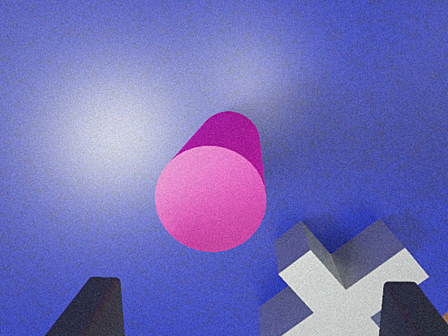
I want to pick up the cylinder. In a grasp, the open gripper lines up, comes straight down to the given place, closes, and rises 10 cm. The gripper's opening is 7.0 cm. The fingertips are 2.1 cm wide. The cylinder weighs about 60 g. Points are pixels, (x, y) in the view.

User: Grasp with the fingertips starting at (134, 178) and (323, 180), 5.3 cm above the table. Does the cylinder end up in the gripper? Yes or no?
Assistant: Yes
